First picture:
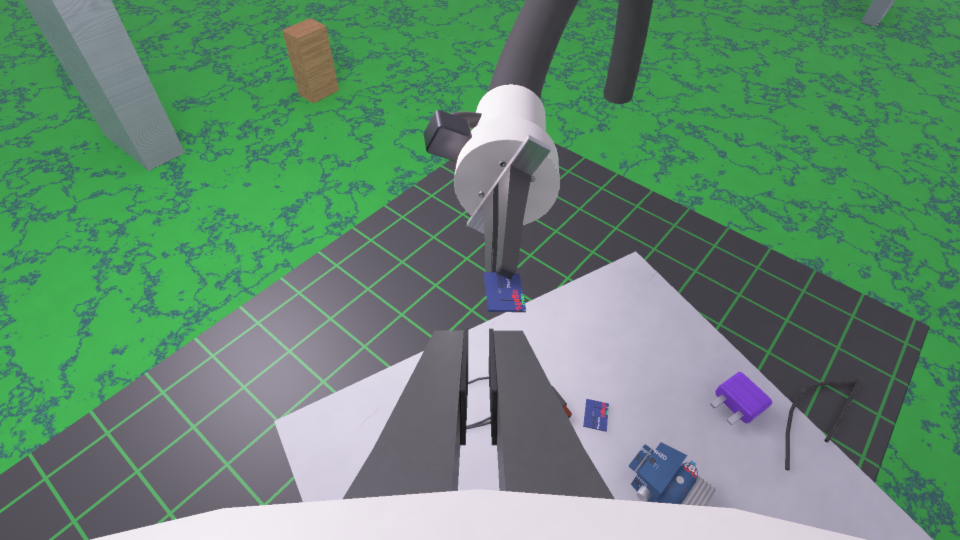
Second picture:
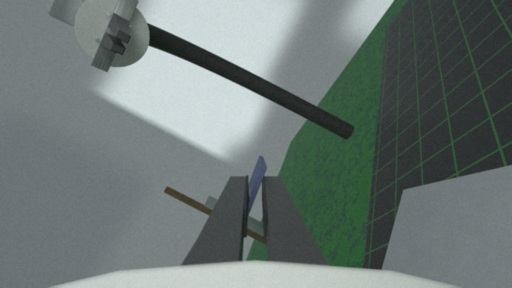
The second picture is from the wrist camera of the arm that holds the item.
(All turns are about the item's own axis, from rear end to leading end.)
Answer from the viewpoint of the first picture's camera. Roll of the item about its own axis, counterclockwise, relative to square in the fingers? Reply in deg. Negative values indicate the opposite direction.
21

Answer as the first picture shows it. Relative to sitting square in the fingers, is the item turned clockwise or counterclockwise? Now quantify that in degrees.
Counterclockwise, 21°

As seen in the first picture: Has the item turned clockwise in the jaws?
No
